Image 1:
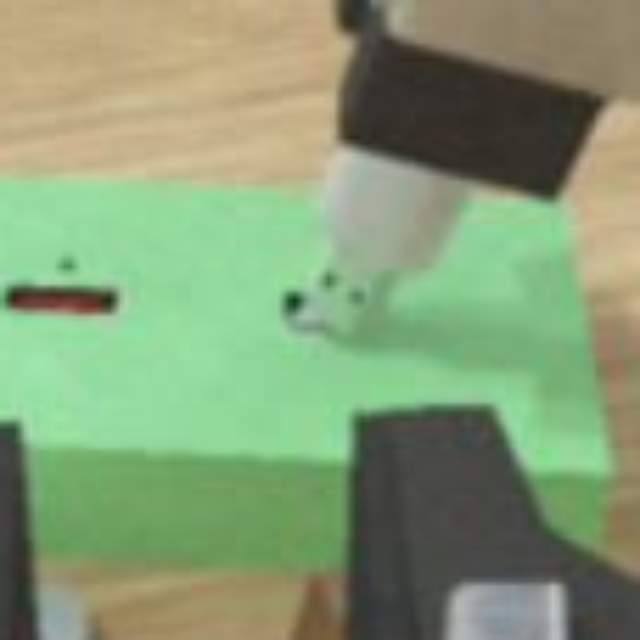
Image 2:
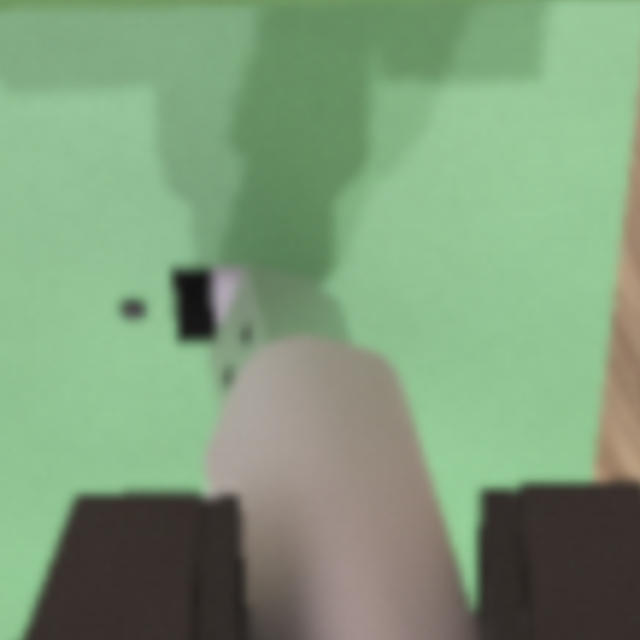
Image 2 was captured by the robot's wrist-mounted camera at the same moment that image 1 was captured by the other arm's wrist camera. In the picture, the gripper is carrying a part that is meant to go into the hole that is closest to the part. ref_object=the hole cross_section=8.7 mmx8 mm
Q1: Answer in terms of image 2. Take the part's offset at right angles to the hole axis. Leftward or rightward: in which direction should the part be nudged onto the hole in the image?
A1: Leftward
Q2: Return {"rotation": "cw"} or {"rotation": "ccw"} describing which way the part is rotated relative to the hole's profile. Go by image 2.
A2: {"rotation": "cw"}
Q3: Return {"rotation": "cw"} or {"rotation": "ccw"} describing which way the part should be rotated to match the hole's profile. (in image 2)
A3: {"rotation": "ccw"}
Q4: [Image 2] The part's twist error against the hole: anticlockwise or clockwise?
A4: The twist error is clockwise.
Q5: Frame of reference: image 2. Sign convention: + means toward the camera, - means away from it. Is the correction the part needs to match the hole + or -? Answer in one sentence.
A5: The correction is -.
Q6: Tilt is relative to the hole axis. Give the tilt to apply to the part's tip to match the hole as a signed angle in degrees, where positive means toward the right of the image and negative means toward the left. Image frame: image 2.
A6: +8°
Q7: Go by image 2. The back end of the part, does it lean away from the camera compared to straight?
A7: No
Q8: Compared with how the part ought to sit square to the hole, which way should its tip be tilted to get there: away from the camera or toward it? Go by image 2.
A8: Toward it
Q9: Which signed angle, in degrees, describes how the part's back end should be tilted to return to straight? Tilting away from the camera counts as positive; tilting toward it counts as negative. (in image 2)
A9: +17°
